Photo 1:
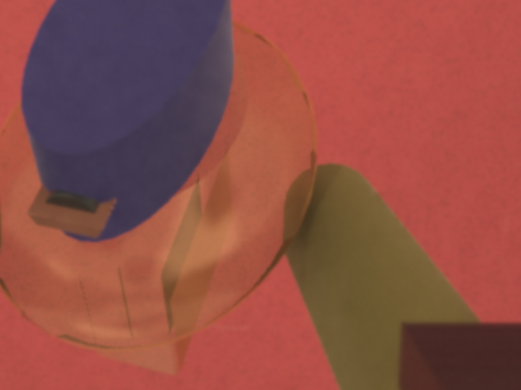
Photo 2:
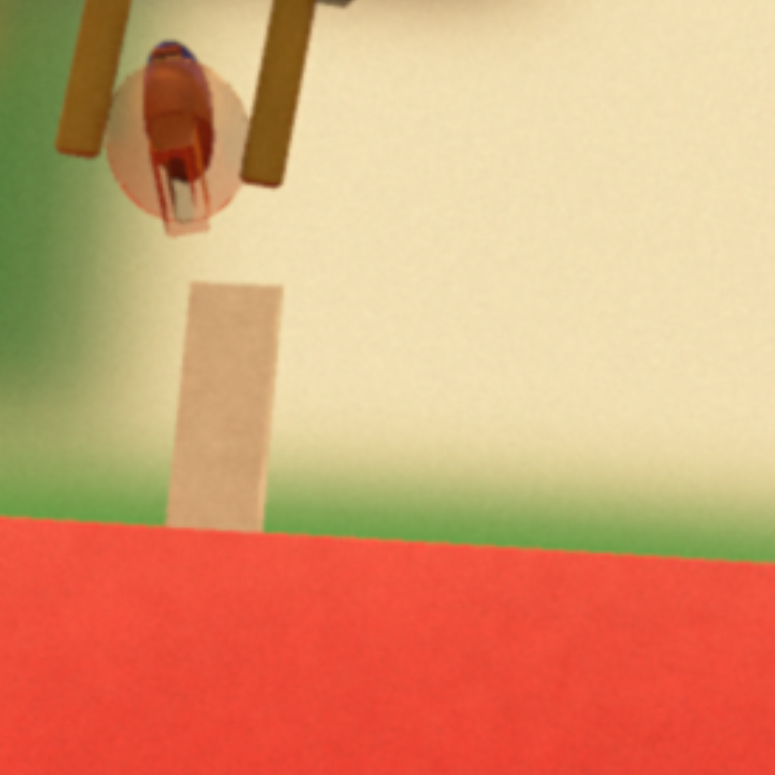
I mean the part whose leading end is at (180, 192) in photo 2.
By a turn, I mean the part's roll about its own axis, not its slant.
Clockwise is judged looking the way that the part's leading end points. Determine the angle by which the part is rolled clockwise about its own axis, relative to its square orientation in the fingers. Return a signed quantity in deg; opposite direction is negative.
19
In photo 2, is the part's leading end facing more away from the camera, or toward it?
toward
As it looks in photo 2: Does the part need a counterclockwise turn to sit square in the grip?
no
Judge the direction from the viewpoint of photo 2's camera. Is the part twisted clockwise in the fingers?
no
